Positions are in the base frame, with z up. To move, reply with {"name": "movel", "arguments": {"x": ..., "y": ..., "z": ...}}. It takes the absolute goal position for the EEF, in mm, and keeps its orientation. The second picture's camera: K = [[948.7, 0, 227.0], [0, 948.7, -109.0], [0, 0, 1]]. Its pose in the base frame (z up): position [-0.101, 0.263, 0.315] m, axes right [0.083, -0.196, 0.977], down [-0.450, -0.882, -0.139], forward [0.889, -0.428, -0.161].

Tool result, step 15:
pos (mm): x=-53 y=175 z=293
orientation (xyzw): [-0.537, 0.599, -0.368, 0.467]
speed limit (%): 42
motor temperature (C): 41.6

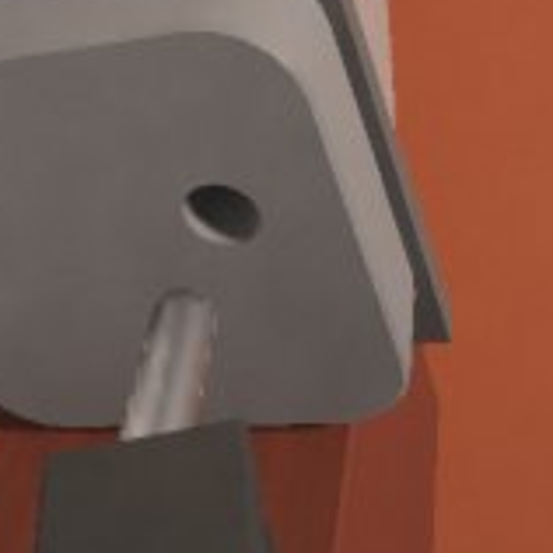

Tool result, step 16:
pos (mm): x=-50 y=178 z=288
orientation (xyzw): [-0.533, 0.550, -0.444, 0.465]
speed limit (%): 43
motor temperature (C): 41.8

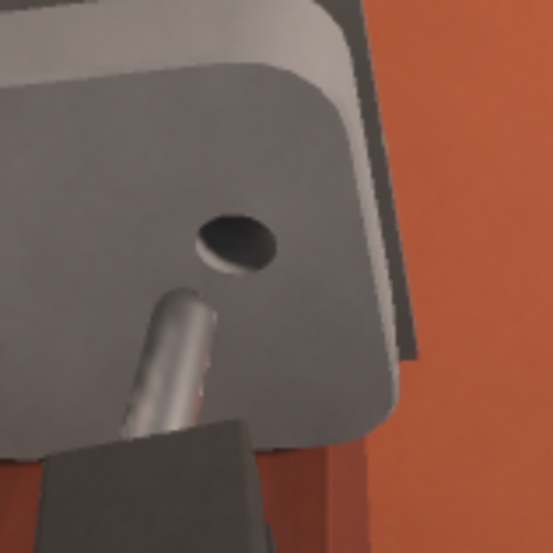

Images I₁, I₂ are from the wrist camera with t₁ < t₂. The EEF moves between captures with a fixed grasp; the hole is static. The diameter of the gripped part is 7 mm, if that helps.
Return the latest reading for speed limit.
43%
